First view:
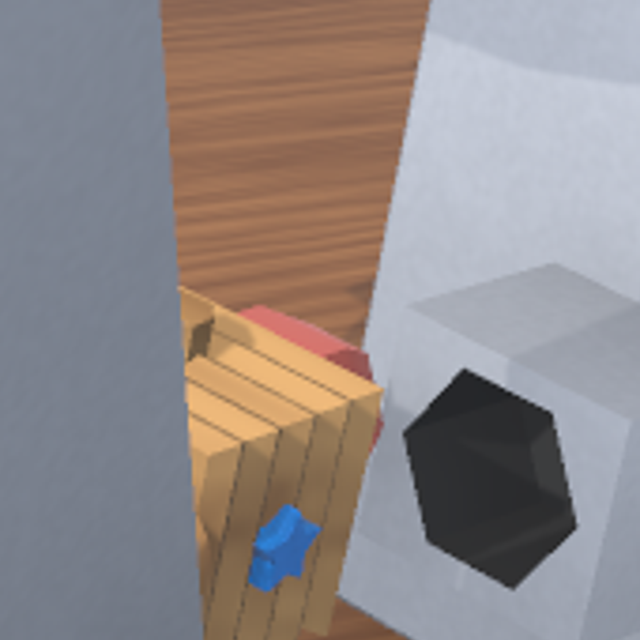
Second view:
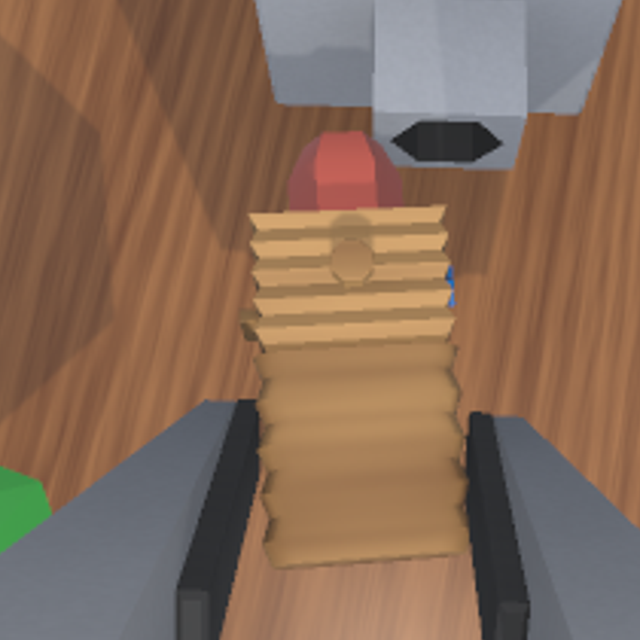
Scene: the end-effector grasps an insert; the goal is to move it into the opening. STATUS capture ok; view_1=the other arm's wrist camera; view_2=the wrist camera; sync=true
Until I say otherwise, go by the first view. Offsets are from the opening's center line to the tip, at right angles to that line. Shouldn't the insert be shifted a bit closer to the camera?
Yes
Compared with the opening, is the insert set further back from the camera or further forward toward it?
Further back
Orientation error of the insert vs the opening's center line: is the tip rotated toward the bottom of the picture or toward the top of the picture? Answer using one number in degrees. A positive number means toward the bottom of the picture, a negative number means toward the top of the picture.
-3
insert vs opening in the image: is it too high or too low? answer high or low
high
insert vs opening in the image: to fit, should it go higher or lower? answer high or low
low
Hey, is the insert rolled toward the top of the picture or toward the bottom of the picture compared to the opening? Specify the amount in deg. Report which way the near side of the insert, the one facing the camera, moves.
Down, 2 deg
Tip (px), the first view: [325, 395]
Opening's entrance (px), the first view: [488, 479]
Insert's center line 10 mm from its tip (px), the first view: [207, 440]
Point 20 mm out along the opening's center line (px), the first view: [222, 569]
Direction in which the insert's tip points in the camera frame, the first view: [0.69, -0.24, 0.68]
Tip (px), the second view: [342, 146]
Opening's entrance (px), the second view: [447, 142]
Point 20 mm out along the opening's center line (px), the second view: [446, 328]
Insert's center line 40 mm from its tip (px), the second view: [368, 535]
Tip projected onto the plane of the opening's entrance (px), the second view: [342, 137]
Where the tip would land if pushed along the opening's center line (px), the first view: [337, 391]
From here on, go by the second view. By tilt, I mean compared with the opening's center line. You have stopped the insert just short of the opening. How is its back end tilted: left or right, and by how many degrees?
Right, 5°
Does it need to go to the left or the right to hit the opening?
right
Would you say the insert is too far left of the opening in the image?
Yes
